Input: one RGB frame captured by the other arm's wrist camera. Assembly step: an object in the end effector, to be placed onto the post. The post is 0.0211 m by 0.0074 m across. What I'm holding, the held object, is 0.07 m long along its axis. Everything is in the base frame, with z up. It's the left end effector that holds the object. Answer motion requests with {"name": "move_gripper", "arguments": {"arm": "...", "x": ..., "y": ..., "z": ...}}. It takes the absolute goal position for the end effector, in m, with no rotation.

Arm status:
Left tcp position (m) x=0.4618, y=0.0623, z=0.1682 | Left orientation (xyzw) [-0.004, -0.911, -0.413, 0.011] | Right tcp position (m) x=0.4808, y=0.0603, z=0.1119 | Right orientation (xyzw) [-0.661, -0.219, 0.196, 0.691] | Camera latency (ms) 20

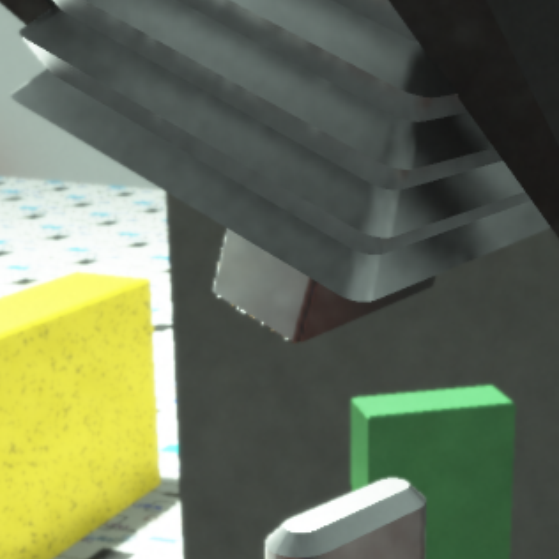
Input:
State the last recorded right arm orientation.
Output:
[-0.661, -0.219, 0.196, 0.691]
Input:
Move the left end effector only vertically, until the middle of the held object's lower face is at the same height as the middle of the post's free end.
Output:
{"name": "move_gripper", "arguments": {"arm": "left", "x": 0.4618, "y": 0.0623, "z": 0.1472}}
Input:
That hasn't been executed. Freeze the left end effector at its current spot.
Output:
{"name": "move_gripper", "arguments": {"arm": "left", "x": 0.4618, "y": 0.0623, "z": 0.1682}}
